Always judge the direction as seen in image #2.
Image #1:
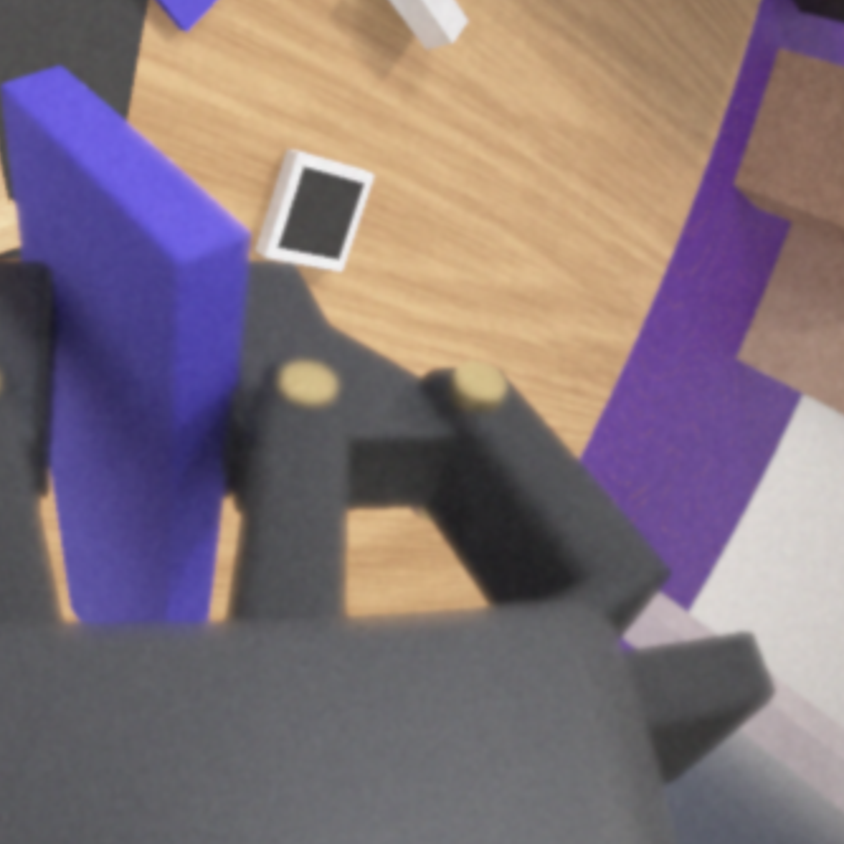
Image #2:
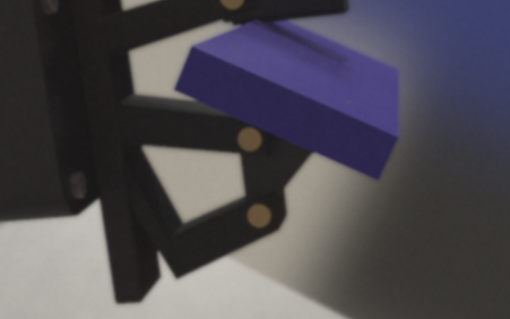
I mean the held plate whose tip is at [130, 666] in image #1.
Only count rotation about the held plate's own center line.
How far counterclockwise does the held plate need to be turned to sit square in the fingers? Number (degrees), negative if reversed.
30
